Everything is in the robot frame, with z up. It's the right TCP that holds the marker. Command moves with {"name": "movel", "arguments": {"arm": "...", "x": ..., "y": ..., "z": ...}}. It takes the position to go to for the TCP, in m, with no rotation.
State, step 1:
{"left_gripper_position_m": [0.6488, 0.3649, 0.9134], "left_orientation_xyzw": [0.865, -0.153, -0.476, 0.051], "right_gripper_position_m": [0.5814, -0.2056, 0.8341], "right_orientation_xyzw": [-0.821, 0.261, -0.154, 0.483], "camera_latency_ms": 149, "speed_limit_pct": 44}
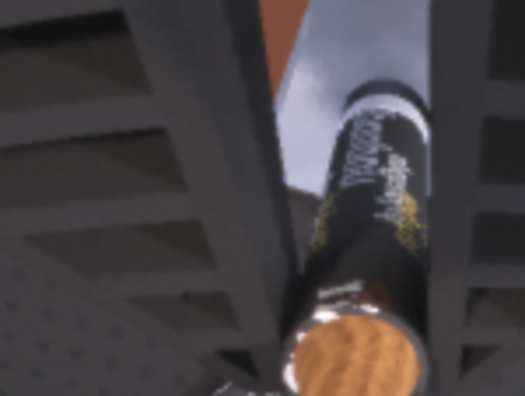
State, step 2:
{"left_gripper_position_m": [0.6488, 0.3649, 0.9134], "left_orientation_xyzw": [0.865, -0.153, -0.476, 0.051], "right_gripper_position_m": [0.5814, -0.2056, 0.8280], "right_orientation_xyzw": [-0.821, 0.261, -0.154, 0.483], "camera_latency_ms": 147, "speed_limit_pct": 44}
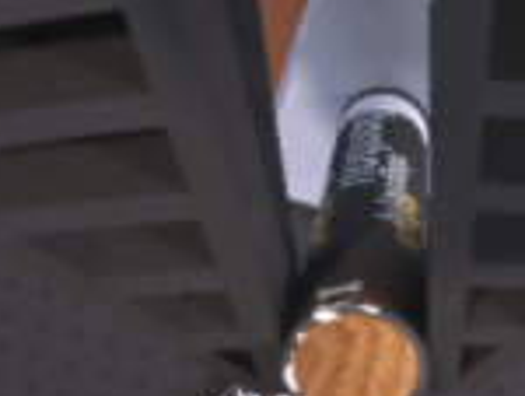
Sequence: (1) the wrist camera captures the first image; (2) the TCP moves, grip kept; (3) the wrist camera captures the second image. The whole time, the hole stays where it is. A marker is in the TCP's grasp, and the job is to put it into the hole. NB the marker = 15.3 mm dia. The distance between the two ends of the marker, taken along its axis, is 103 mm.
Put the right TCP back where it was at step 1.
{"name": "movel", "arguments": {"arm": "right", "x": 0.5814, "y": -0.2056, "z": 0.8341}}
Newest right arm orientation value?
[-0.821, 0.261, -0.154, 0.483]
